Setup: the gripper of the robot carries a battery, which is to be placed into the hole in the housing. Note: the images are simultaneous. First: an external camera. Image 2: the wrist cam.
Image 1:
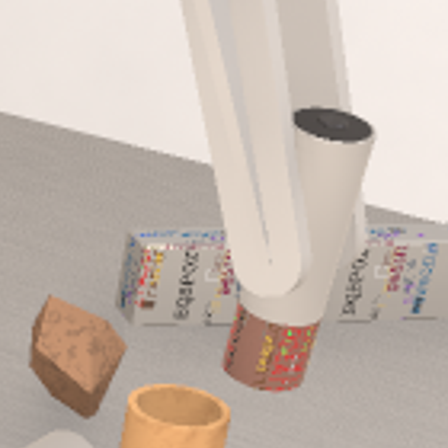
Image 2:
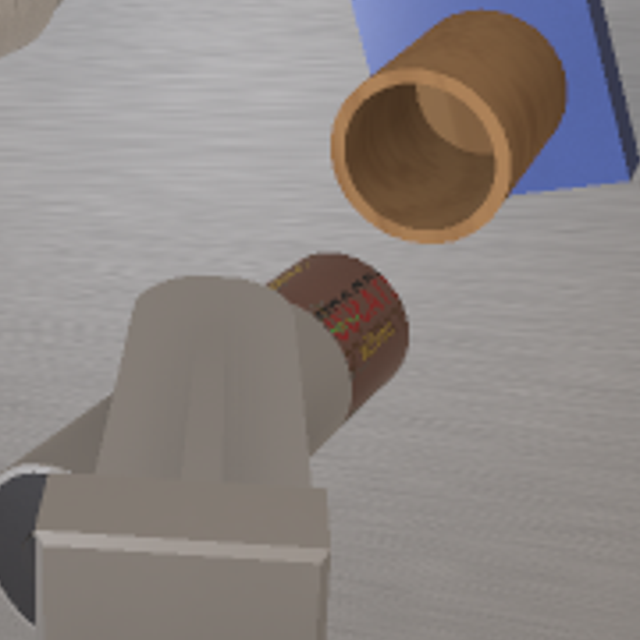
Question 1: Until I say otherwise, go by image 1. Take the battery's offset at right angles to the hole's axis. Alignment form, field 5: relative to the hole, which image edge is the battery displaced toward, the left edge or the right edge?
Right edge
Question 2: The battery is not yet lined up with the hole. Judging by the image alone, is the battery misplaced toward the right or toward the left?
Toward the right
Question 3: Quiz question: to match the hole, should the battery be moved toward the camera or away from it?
Toward it
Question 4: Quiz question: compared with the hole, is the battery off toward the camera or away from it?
Away from it
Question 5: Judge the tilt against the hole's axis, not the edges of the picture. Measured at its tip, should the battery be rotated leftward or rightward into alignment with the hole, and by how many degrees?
Rightward, 3°
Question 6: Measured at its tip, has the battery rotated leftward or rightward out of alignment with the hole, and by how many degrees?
Leftward, 3°
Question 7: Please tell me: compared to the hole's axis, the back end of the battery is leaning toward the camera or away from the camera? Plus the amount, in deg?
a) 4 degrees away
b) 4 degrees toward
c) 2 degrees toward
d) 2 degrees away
b
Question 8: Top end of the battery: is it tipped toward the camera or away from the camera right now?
toward
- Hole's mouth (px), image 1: (179, 406)
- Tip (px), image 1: (262, 371)
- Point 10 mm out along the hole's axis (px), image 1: (186, 371)
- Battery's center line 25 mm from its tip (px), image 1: (286, 287)
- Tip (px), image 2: (341, 320)
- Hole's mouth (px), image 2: (417, 157)
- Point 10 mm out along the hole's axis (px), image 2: (395, 180)
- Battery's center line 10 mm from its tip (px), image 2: (311, 346)
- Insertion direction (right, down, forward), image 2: [0.47, -0.25, 0.85]
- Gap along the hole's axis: 5.4 mm
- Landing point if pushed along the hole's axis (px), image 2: (354, 305)
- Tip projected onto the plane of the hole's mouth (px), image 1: (258, 389)
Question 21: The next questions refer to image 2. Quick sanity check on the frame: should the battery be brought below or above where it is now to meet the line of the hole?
Above
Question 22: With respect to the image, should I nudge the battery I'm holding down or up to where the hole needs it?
up
